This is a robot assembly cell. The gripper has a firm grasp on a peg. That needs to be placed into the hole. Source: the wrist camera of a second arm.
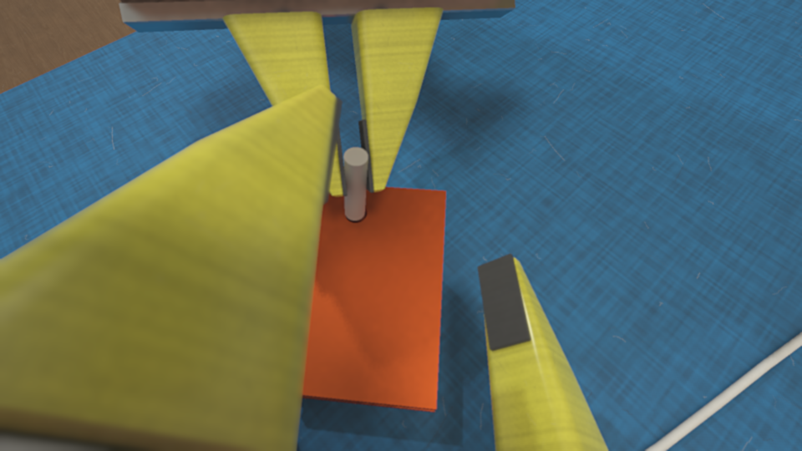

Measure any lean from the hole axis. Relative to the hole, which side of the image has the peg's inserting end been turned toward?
Left
